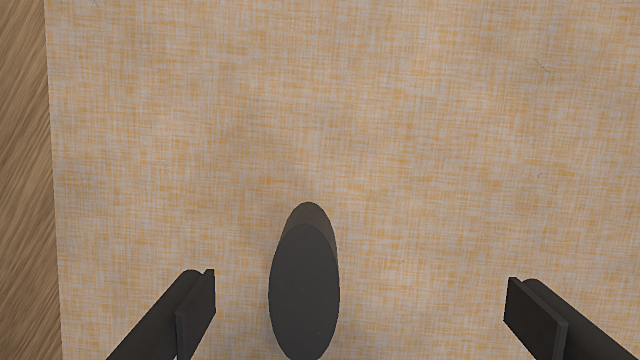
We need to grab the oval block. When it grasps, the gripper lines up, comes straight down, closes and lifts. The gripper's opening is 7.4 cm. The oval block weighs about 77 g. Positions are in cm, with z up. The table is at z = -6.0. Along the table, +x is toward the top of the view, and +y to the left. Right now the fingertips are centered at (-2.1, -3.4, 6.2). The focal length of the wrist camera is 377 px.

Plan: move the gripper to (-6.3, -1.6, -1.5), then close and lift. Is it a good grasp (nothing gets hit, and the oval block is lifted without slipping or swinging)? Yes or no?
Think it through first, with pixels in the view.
Open fingertips: (227, 296) and (382, 300)
Their height above the table: 4.5 cm
Way in: clear.
Between the pads: nothing. They close 0.3 cm short of it.
Answer: No

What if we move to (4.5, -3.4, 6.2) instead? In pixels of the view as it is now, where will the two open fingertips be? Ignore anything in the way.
(200, 16) and (532, 22)

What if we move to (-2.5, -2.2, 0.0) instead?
(228, 229) and (405, 234)

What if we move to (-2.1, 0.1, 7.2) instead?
(49, 310) and (369, 319)

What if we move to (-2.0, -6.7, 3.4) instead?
(339, 248) and (567, 254)

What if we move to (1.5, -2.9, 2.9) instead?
(221, 139) and (450, 144)

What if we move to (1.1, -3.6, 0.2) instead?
(258, 145) and (445, 149)

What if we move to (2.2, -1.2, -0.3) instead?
(201, 116) and (383, 121)
